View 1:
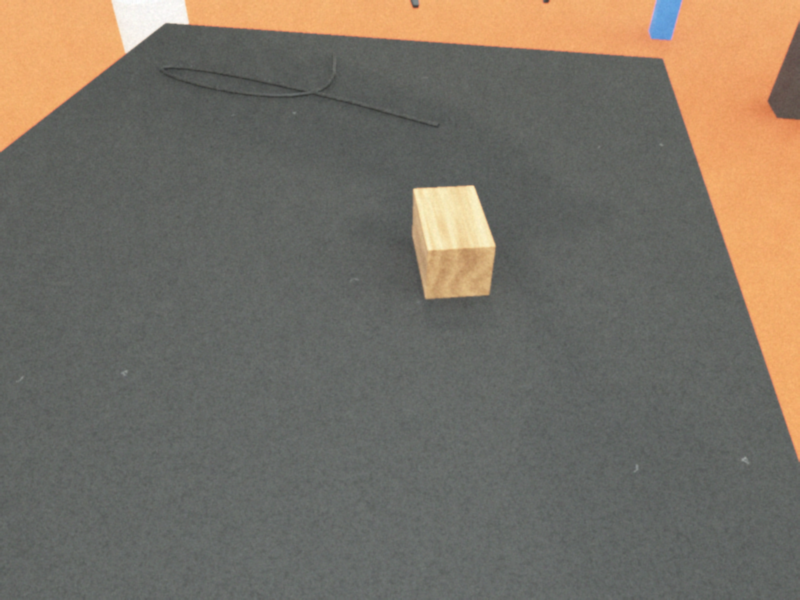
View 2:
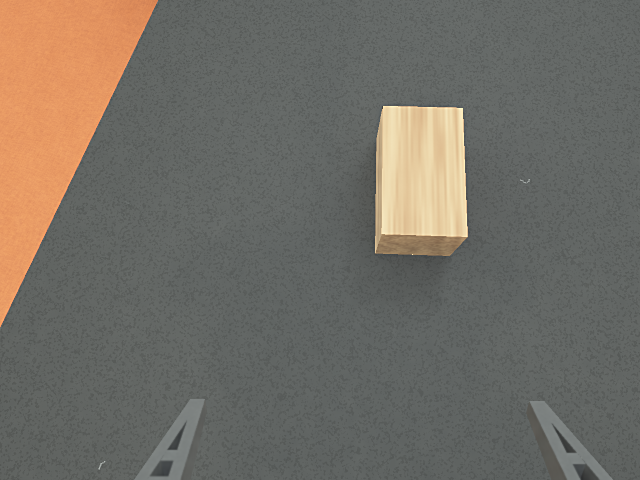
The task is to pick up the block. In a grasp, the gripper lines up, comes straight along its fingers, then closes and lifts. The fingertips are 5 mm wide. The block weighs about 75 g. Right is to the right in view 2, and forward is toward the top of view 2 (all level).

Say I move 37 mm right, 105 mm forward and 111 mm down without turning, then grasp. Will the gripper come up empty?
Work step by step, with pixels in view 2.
Open fingertips: (333, 193) and (501, 192)
Their height above the table: 28 mm
Way in: clear.
The fingers overlap it by 20 mm from their tips.
Width at the pads: 42 mm
Once gripped, the pads press on it head-on.
Weight: about 75 g
Center of mass: (417, 183)
The pads can hold that.
Answer: No.
